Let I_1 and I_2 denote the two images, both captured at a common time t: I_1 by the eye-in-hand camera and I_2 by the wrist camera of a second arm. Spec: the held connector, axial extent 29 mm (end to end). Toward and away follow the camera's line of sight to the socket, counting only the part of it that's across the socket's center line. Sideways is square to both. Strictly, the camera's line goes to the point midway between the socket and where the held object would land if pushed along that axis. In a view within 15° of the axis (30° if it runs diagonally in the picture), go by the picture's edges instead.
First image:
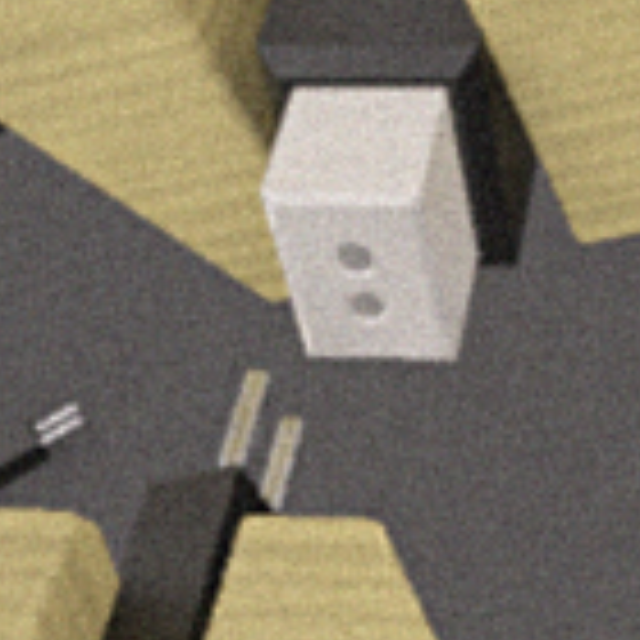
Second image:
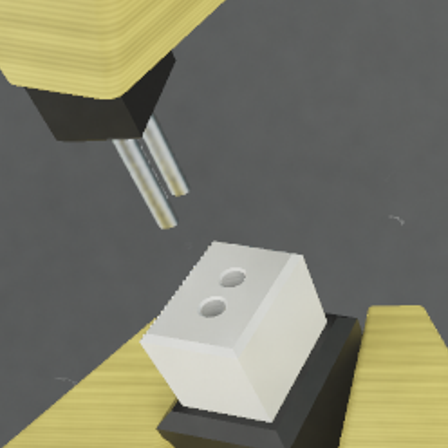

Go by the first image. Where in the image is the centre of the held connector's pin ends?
(276, 403)
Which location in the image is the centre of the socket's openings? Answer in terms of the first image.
(360, 284)
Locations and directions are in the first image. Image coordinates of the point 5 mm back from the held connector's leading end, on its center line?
(248, 502)
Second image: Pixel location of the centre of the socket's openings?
(222, 291)
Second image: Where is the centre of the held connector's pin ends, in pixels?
(174, 205)
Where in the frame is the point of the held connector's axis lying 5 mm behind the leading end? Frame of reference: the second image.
(132, 123)
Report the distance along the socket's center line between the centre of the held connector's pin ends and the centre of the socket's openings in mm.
8.6 mm
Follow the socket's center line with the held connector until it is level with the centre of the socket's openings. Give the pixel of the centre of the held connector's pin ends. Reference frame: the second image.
(230, 314)
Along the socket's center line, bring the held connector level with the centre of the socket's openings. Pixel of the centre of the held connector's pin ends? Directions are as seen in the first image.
(319, 254)
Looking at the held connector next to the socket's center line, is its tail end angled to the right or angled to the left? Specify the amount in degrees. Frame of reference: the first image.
0 deg
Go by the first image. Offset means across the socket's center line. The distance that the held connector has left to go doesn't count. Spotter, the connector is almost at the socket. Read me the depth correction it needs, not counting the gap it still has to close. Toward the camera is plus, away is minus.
-0.9 mm
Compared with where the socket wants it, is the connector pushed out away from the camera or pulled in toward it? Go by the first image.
Pulled in
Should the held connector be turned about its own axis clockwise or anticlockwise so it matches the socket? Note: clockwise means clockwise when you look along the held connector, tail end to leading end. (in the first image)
Clockwise
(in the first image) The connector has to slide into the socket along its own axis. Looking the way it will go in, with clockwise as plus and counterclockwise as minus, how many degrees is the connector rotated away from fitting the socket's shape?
-17°
